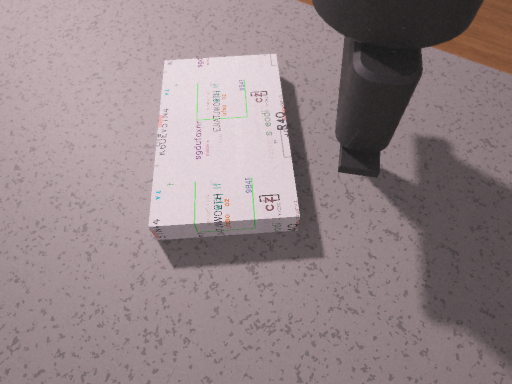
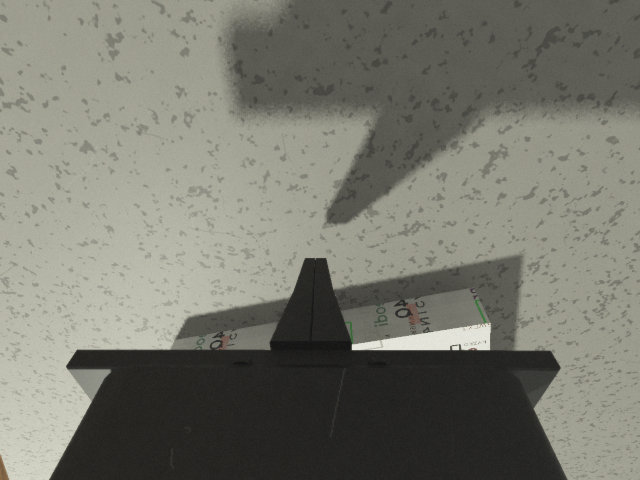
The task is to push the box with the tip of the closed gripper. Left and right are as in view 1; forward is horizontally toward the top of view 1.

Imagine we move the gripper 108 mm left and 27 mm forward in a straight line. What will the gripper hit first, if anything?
The box
